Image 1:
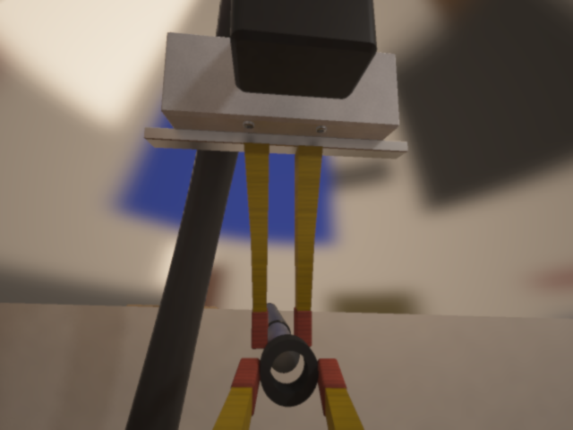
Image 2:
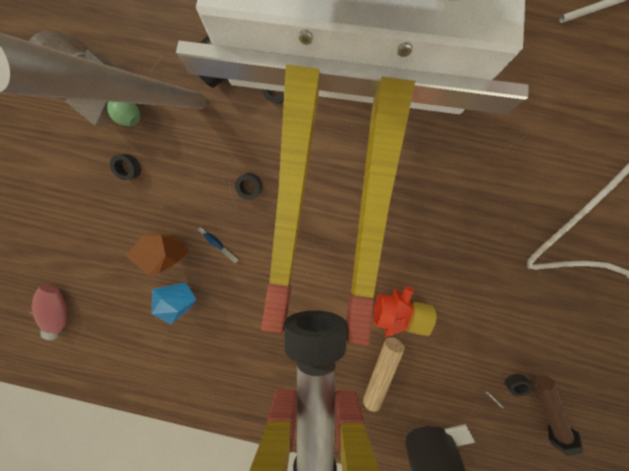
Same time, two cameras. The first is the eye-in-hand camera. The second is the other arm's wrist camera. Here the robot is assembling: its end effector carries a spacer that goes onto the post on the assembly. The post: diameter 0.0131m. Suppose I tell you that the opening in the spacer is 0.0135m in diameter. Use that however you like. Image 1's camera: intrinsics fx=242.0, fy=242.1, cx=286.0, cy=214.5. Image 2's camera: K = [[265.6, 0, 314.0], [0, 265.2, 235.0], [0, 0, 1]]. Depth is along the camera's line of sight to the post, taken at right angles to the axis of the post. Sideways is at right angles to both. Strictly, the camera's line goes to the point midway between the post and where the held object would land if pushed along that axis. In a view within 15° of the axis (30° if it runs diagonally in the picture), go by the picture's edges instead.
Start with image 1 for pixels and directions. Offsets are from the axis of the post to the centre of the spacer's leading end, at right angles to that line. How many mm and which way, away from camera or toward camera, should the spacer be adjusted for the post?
1.6 mm toward the camera.
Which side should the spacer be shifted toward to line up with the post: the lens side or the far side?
the lens side
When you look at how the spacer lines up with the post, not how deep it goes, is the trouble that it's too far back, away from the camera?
Yes
